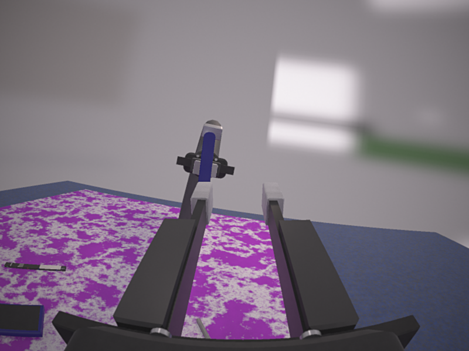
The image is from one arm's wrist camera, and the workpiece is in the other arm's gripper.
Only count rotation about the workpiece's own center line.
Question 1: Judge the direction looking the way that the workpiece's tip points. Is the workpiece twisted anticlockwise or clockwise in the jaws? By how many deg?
4° clockwise
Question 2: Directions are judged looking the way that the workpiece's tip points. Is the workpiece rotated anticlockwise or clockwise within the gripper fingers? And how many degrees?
4° clockwise
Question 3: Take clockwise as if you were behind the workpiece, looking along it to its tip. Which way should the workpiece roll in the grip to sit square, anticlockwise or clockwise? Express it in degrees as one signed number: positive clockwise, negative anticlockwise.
-4
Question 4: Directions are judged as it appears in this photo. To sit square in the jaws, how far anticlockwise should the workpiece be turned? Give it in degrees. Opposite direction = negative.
-4
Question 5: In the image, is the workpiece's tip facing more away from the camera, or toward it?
Toward
